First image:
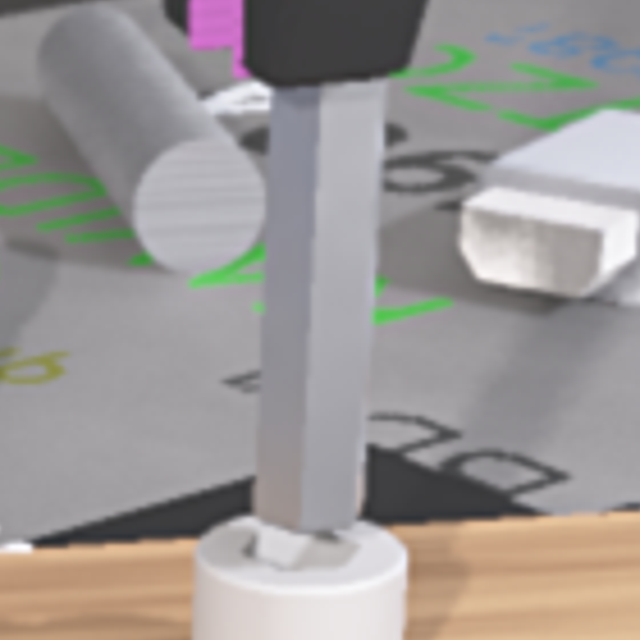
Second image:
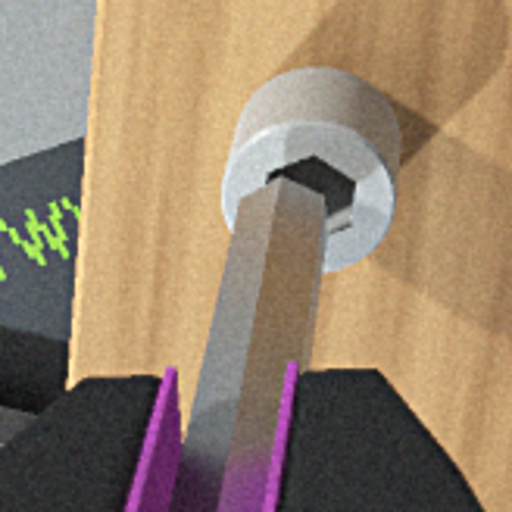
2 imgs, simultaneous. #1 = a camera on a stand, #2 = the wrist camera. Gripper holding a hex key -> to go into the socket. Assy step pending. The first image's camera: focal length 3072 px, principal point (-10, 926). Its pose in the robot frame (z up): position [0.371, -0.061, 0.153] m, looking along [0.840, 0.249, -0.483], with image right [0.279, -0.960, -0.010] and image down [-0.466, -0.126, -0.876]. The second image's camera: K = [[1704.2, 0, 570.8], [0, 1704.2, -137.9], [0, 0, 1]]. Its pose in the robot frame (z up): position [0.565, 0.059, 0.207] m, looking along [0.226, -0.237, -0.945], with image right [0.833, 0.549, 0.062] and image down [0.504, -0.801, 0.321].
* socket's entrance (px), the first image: (300, 549)
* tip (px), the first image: (307, 517)
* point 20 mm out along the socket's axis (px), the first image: (311, 305)
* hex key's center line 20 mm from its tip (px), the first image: (320, 267)
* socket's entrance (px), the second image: (309, 200)
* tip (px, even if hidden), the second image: (284, 215)
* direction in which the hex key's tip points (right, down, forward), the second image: [-0.06, -0.33, 0.94]
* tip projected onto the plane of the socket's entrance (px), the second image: (287, 197)
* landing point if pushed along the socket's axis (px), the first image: (305, 558)
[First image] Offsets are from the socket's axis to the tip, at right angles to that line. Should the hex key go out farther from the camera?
Yes
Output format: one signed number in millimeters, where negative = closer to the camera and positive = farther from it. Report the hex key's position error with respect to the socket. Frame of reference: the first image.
-2.0
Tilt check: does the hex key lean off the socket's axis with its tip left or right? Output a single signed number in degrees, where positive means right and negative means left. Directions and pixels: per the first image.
-0.4
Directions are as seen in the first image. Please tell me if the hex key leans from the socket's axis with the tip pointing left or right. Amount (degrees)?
0.4° left
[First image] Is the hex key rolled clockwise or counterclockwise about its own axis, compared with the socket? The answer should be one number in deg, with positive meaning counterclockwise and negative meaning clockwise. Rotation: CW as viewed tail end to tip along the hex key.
+8.8
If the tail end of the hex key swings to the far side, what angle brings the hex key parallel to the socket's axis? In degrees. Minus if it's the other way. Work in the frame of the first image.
-0.3
